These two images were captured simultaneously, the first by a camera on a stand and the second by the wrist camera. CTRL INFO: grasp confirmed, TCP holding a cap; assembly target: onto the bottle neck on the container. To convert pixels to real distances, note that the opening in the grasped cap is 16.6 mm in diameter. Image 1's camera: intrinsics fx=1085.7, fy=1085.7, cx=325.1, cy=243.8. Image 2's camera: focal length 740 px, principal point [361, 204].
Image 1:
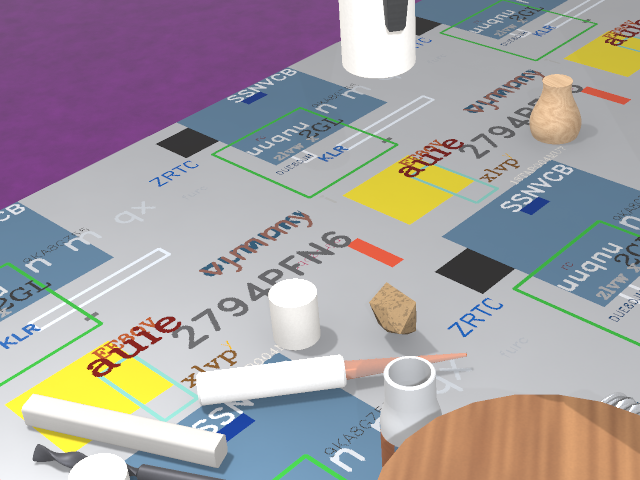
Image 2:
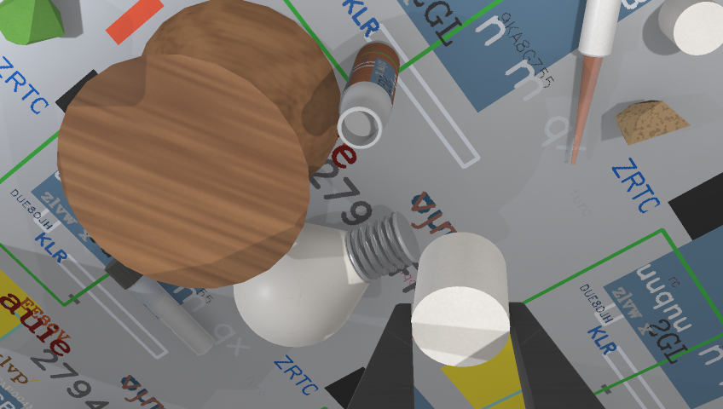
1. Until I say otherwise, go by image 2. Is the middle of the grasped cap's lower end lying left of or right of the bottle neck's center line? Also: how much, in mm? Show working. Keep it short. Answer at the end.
Leading end at [462, 269], bottle neck at [359, 128]
Gap along the axis ≈ 87.9 mm
Pushed straight on, it lands at [456, 134]
Its miss has a component of 96.5 px right
Scale that way ≈ 2.88 px/mm
Offset = 96.5 / 2.88 = 33.5 mm
Answer: 33.5 mm right
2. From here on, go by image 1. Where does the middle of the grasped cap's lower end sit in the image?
[378, 61]
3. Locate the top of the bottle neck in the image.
[409, 372]
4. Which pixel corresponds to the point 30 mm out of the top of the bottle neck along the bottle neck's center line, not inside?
[407, 293]
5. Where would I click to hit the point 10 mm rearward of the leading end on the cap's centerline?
[377, 29]
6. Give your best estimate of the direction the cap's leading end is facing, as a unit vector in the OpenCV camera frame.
[0.06, 0.80, 0.59]
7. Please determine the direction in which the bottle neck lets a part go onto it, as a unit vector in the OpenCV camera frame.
[0.07, 0.83, 0.56]
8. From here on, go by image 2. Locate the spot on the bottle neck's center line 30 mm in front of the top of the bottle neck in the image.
[350, 163]
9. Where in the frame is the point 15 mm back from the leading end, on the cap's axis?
[460, 305]
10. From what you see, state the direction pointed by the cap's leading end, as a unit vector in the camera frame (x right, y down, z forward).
[0.14, -0.45, 0.88]
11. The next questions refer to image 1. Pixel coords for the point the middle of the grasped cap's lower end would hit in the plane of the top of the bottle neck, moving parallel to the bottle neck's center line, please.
[389, 306]
